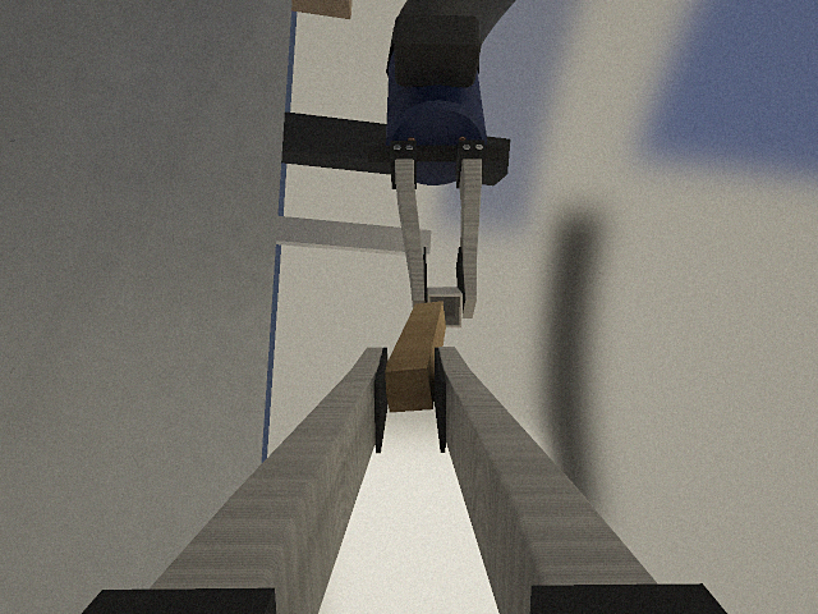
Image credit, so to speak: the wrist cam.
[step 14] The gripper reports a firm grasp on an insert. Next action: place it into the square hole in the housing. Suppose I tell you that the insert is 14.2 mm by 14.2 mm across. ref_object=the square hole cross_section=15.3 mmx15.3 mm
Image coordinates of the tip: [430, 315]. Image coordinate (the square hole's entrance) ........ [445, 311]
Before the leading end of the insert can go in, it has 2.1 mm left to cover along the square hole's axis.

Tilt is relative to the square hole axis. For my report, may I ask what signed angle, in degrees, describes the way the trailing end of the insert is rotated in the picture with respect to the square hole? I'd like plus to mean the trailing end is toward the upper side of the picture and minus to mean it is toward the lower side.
-5°
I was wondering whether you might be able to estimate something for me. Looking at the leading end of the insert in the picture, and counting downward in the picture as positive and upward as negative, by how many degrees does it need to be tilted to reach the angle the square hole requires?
+5°
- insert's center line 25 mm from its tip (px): [426, 330]
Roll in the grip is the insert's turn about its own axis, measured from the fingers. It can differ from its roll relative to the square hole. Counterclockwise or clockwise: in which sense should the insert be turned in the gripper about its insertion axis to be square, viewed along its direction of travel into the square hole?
Clockwise
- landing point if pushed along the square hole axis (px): [430, 315]
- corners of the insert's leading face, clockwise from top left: [415, 304], [442, 301], [446, 327], [419, 330]
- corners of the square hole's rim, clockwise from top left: [430, 296], [459, 296], [459, 325], [430, 325]
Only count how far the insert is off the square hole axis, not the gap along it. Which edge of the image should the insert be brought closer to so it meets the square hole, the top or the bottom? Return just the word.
top
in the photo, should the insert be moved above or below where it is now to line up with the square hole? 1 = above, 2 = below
1
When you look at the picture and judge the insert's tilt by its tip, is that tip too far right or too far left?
The tip is too far right.
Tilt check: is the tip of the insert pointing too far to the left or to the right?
right
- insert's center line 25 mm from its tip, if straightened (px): [432, 326]
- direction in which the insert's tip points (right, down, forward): [0.12, -0.25, 0.96]
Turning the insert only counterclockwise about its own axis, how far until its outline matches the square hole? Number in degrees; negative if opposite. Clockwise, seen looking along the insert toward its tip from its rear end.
-7
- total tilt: 8 degrees
